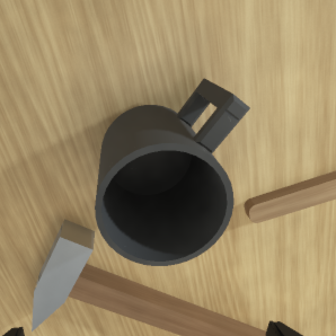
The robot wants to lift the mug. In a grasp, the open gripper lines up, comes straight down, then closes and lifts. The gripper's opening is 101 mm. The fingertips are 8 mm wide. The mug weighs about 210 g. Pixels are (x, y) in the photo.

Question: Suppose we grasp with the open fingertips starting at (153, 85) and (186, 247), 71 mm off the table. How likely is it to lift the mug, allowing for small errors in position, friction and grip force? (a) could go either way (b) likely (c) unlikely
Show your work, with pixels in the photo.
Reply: Way in: clear.
The fingers overlap it by 23 mm from their tips.
Width at the pads: 71 mm
Once gripped, the pads press on it head-on.
Weight: about 210 g
Center of mass: (159, 166), 8 mm horizontally from the middle of where it's gripped
The pads can hold that.
Answer: b
